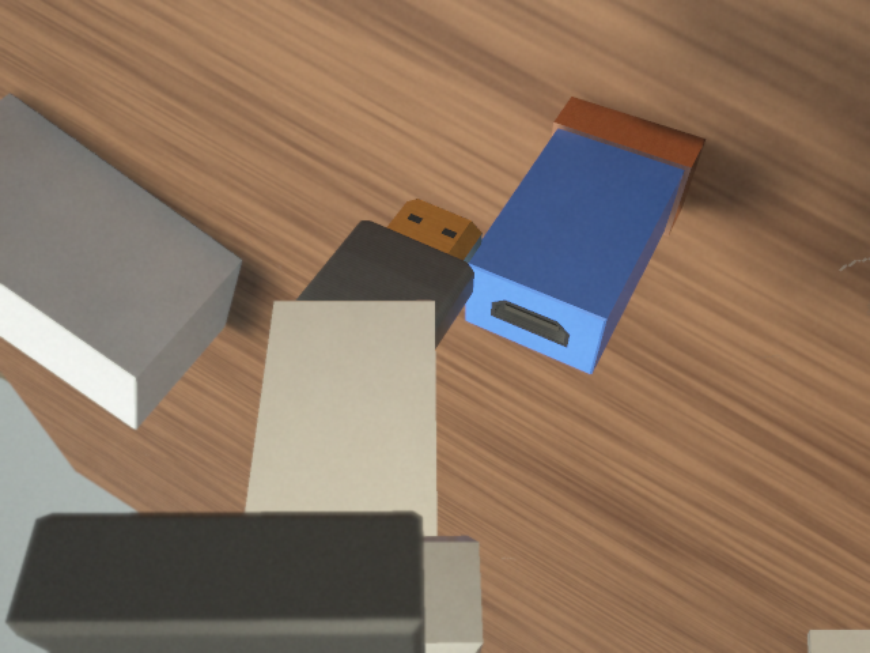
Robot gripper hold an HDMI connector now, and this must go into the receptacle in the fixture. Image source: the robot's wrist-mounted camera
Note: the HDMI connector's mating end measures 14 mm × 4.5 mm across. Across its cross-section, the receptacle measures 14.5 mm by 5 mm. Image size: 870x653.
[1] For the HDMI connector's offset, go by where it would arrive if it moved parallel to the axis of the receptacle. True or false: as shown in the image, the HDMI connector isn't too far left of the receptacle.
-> False
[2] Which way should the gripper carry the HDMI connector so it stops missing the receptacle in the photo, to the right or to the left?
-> It should carry it to the right.
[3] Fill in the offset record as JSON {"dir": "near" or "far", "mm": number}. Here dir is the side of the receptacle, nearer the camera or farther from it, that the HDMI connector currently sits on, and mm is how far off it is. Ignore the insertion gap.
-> {"dir": "near", "mm": 20.7}
